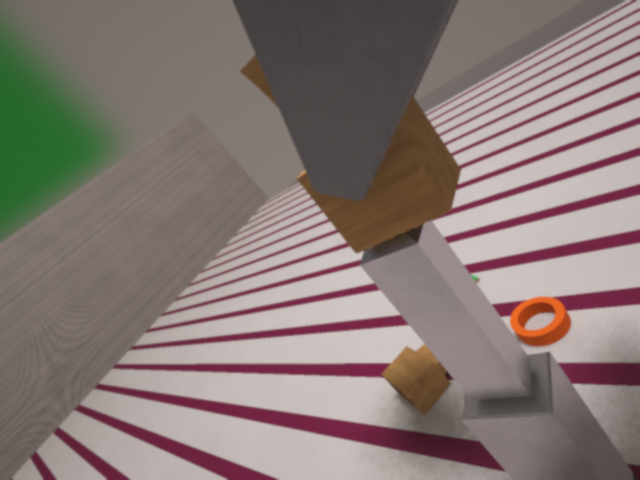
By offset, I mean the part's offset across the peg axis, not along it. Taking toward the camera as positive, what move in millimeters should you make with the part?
-0.9 mm

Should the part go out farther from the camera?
Yes

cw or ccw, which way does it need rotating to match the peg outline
cw

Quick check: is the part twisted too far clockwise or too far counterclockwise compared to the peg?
counterclockwise

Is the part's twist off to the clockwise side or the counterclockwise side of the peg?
counterclockwise

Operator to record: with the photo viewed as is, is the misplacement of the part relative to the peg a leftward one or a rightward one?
Rightward

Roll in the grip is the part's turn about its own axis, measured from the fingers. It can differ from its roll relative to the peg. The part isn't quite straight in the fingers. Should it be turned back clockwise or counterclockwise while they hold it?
It should be turned back clockwise, 2.3 degrees.

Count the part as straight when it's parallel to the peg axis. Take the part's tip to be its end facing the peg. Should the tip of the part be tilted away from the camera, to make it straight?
Yes

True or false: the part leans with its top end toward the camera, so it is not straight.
False

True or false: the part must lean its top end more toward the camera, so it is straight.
True
